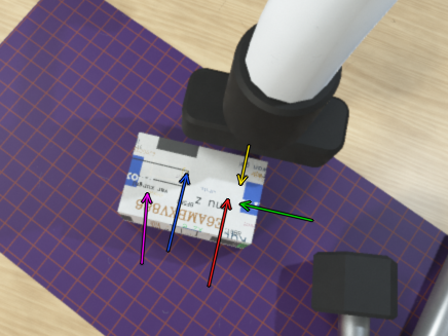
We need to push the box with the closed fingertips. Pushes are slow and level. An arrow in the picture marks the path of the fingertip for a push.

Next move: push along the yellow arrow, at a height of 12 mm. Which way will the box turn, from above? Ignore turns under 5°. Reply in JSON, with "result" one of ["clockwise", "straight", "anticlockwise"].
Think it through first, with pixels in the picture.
The push goes from [249, 145] to [240, 183].
In the picture, it goes mostly down.
The center of mass is at [192, 192].
The push's line passes right of the center of mass.
Pushing down, right of the center of mass, turns it clockwise.
Answer: {"result": "clockwise"}
